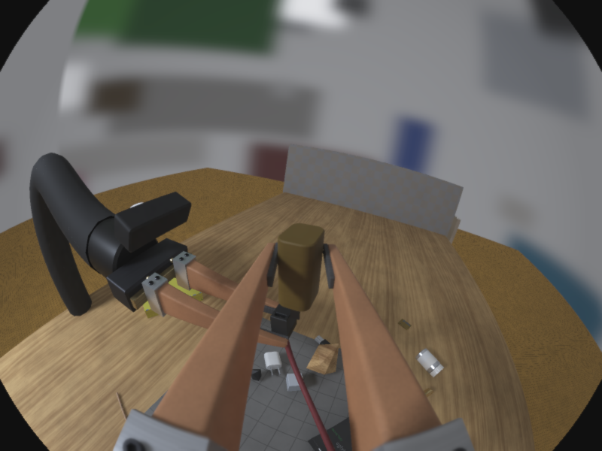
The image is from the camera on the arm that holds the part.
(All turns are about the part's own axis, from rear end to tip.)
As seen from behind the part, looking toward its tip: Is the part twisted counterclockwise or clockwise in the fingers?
clockwise
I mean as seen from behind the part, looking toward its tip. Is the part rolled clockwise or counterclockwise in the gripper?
clockwise
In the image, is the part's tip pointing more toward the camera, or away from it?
away
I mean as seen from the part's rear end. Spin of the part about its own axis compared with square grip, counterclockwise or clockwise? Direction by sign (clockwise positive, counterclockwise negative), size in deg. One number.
+20
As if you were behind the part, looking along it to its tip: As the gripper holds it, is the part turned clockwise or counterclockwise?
clockwise
